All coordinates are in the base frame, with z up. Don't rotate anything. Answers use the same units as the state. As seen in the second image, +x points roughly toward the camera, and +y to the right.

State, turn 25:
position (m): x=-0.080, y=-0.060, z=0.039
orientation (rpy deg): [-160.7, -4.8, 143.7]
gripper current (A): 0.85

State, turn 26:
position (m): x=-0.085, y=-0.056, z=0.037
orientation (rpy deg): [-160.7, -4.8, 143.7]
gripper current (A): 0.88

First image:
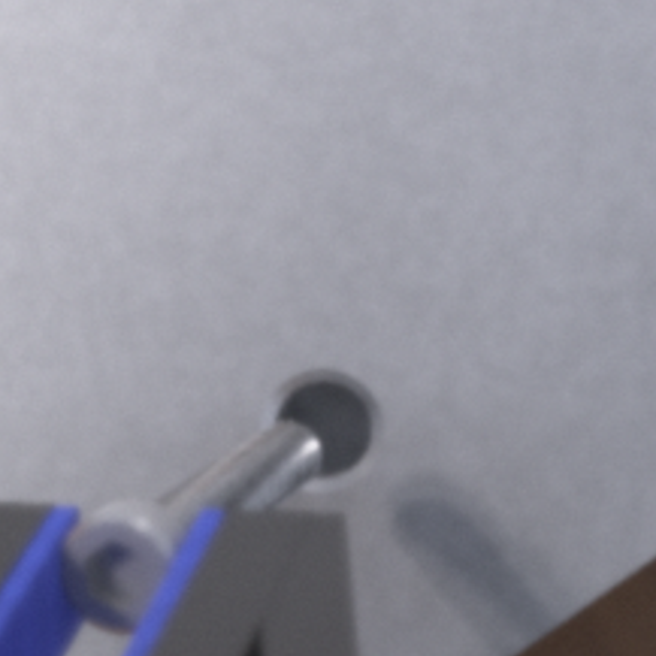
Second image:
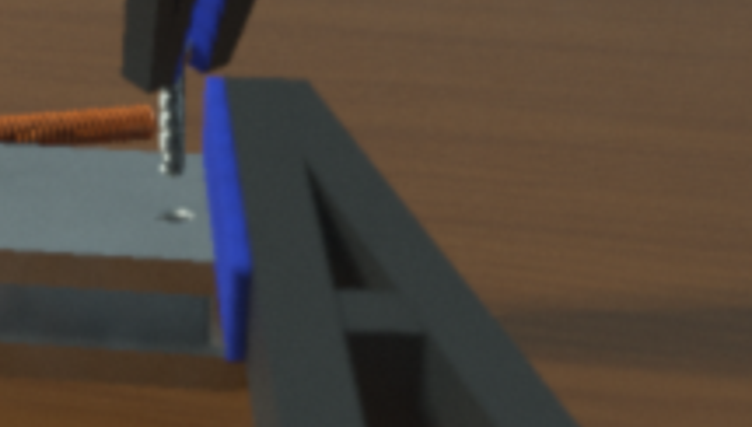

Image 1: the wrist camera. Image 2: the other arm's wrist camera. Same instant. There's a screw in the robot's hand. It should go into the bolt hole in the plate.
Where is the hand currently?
x=-0.085, y=-0.056, z=0.037

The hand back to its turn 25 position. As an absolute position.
x=-0.080, y=-0.060, z=0.039
